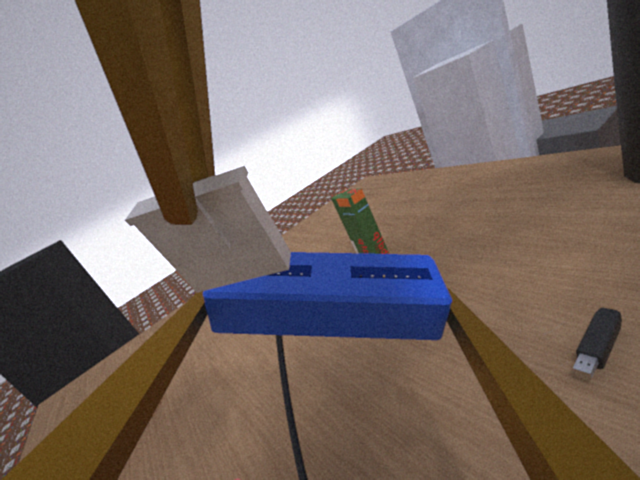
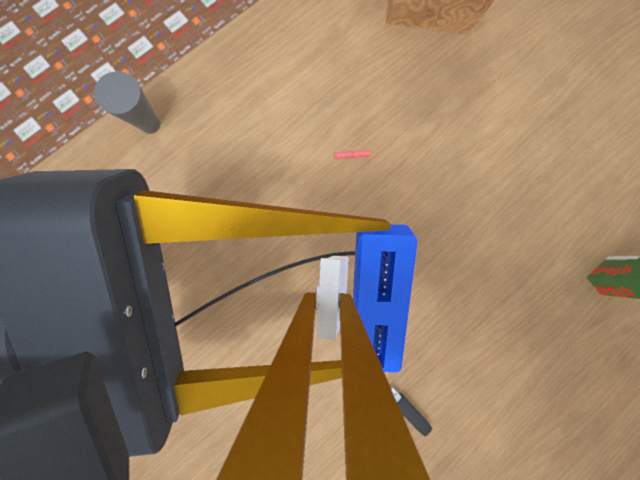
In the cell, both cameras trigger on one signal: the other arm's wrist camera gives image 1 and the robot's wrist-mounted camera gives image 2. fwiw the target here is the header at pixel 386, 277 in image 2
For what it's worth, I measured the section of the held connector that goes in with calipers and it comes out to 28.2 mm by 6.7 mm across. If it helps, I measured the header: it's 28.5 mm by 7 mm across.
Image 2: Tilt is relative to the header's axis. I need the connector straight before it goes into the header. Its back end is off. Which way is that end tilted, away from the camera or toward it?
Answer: Toward the camera.
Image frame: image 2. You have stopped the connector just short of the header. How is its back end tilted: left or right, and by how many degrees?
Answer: Left, 5.8°
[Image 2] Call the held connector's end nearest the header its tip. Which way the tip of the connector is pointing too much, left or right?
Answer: It points too much to the right.
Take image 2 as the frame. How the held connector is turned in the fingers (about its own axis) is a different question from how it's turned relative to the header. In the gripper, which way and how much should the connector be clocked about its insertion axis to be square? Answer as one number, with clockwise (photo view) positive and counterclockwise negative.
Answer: -1.8°
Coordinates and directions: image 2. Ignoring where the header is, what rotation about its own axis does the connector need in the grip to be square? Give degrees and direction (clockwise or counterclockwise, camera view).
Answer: 1.8° counterclockwise
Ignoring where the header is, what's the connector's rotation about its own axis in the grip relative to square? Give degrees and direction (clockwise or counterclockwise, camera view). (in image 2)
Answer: 1.8° clockwise
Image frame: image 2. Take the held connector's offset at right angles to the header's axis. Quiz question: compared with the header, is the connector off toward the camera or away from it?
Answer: Toward it
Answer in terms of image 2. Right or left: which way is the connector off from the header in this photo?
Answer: It's off to the left.
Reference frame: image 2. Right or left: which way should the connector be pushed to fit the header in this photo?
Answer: It should be pushed to the right.
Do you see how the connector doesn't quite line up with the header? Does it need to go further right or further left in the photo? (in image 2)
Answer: It needs to go further right.
